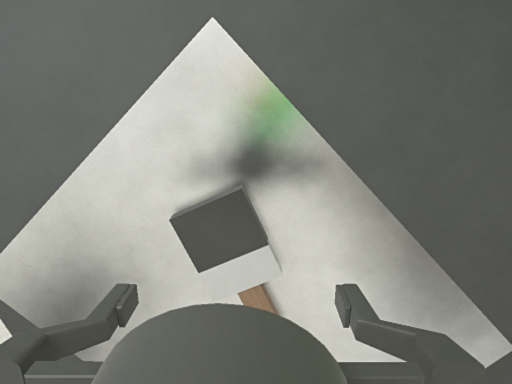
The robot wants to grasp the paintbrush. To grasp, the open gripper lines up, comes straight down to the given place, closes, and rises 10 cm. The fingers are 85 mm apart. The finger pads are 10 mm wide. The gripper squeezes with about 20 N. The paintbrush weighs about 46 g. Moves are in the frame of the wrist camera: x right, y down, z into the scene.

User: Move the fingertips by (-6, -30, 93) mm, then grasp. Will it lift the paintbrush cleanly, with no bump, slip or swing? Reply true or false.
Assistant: false

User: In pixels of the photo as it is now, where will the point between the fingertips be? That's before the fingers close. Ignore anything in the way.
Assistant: (236, 211)

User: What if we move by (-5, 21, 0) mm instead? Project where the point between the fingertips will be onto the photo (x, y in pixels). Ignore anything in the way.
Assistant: (224, 341)

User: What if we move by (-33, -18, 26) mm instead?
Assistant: (174, 242)

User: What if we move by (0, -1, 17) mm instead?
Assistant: (238, 280)

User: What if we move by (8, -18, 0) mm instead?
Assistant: (254, 251)

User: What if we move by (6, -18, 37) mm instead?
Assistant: (251, 240)

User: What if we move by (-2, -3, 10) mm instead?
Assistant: (233, 279)

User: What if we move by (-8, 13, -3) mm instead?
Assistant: (217, 325)
